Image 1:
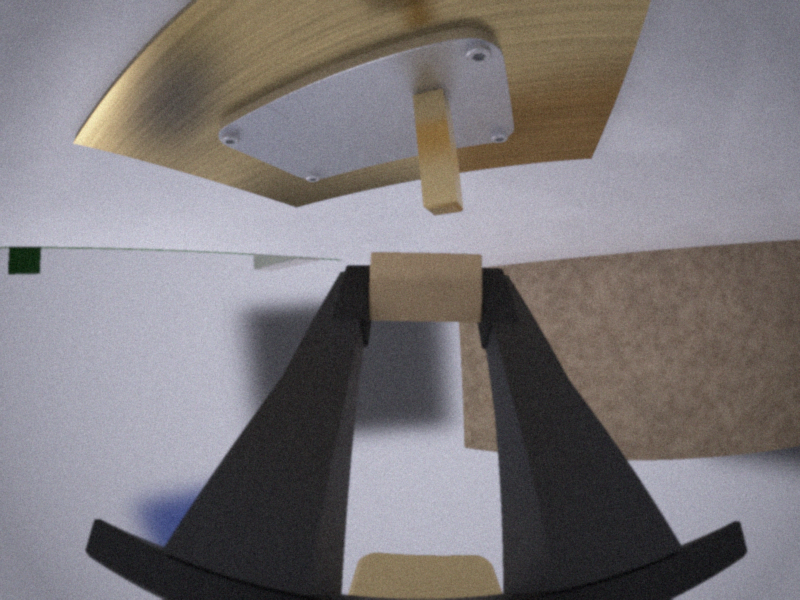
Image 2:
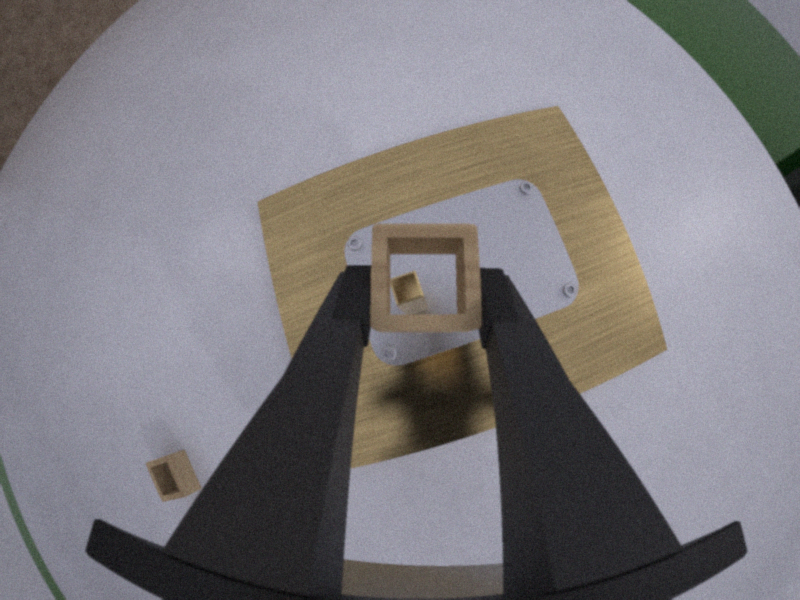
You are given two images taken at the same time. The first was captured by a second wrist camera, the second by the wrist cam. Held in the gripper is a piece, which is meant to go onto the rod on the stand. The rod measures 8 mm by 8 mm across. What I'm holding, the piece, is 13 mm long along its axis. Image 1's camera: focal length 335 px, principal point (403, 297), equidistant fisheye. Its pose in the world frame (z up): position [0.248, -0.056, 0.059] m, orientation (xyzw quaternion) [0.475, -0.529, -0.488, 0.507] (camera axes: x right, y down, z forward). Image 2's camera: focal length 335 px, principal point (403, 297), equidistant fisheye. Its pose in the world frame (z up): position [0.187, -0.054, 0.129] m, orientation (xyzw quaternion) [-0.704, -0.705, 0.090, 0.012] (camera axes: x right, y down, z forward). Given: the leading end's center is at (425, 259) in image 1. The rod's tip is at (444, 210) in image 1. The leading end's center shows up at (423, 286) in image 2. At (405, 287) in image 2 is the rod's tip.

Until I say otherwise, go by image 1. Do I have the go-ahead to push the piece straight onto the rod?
Not yet. Tilt the piece's back end 5° right, pivoting on its leading end. Roll it 18° counterclockwise, as seen from its back end. Shift the piece 0.53 cm right. Then slide it straight on.
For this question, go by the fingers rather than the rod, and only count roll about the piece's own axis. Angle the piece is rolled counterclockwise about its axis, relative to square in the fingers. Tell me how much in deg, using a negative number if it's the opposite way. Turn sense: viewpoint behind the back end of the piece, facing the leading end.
1
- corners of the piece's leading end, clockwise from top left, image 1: (369, 251), (483, 254), (467, 266), (382, 264)
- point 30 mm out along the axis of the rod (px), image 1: (454, 338)
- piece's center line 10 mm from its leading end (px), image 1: (424, 304)
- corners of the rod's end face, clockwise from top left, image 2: (390, 280), (413, 272), (421, 294), (398, 302)
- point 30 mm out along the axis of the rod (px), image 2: (389, 260)
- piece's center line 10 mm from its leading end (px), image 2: (425, 278)
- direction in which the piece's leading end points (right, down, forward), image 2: [0.02, 0.14, 0.99]
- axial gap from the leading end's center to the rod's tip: 1.16 cm
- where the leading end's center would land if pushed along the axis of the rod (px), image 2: (425, 293)
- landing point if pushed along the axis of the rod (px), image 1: (421, 210)
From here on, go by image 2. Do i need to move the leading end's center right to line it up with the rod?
no
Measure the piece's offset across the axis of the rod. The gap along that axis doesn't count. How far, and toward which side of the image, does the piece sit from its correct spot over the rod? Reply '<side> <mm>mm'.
right 5.4mm
